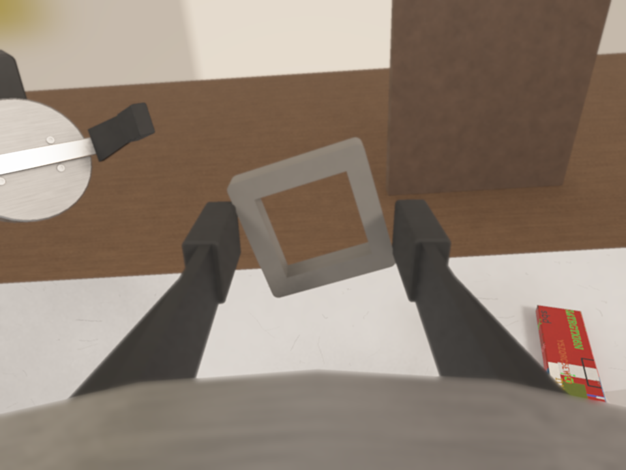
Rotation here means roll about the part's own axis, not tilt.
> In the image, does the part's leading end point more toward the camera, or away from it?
away
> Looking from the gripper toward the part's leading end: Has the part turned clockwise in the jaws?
no
